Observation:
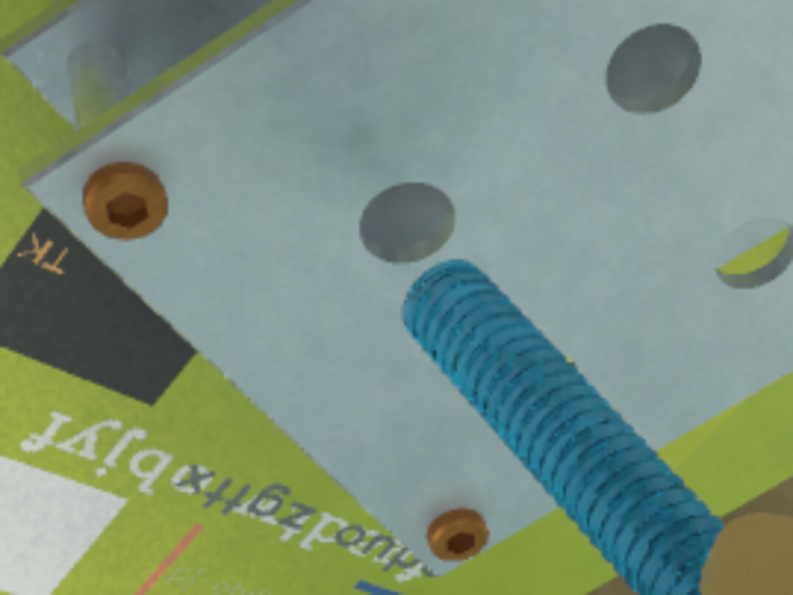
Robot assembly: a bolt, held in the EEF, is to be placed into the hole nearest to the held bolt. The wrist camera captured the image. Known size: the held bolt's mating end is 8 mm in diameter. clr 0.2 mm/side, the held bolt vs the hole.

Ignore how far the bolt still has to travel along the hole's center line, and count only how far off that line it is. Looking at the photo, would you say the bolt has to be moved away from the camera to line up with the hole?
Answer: Yes
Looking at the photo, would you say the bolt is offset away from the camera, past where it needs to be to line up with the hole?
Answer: No
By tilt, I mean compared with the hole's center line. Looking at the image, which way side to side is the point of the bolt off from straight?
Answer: Left
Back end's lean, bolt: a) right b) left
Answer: a
